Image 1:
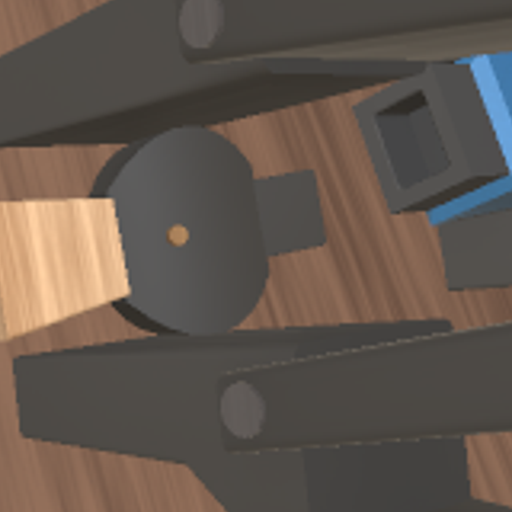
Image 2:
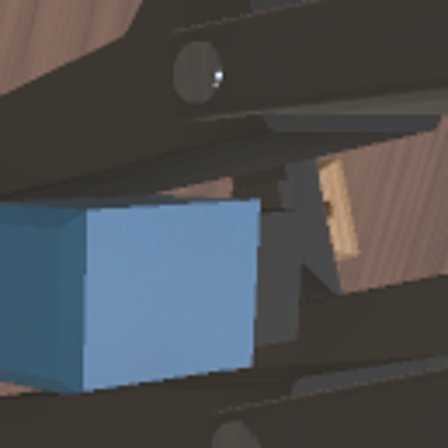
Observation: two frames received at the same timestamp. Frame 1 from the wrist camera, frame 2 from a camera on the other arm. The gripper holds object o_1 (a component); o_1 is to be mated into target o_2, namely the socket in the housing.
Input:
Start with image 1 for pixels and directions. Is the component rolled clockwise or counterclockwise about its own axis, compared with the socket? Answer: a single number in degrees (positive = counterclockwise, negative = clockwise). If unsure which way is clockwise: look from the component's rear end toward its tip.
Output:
-15
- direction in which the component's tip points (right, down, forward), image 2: [-0.38, 0.15, -0.91]
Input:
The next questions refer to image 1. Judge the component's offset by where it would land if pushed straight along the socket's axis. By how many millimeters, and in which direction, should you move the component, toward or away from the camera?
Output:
6.0 mm toward the camera
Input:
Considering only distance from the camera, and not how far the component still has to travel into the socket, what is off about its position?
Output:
It is too far from the camera
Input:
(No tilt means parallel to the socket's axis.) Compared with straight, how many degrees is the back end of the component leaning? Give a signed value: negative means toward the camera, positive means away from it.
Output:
+24°
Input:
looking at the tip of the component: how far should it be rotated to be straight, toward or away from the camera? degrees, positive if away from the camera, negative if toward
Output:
+24°
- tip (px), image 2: [260, 221]
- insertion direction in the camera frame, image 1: [0.76, -0.12, 0.63]
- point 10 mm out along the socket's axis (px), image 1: [359, 142]
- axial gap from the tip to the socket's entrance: 11.5 mm
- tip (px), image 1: [307, 208]
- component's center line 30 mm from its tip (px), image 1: [61, 257]
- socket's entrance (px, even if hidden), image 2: [257, 271]
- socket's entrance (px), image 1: [409, 140]
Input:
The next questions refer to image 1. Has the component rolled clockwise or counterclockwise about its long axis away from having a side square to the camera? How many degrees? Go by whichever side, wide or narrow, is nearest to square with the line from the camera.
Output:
clockwise, 1°
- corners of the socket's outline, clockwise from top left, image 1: [372, 115], [420, 89], [449, 166], [399, 190]
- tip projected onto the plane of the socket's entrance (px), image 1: [365, 203]
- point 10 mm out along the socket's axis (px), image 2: [309, 265]
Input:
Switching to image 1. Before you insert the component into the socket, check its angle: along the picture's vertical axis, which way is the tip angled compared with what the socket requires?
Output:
Up
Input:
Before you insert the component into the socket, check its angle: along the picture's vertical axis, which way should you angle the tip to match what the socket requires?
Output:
Down
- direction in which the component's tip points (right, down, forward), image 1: [0.95, -0.20, 0.25]
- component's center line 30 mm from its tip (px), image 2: [300, 216]
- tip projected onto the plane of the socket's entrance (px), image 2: [200, 226]
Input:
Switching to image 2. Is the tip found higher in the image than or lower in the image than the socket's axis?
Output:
higher
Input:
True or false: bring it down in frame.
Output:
True
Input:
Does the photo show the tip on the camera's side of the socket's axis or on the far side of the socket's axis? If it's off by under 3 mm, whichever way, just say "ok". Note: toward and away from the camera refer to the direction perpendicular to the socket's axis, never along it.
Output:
far side
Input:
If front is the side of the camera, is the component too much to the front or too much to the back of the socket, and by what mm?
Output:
Too much to the back, 7.3 mm.
